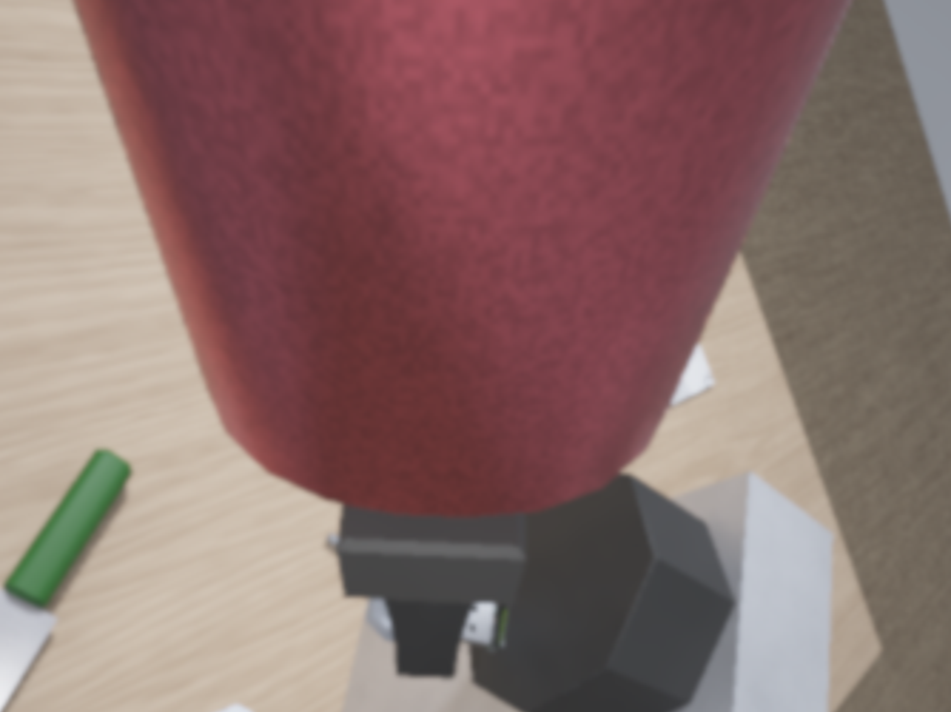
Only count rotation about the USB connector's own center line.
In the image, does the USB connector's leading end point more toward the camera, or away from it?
away
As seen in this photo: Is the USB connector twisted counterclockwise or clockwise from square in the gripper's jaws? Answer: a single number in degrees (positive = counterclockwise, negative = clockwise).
-14
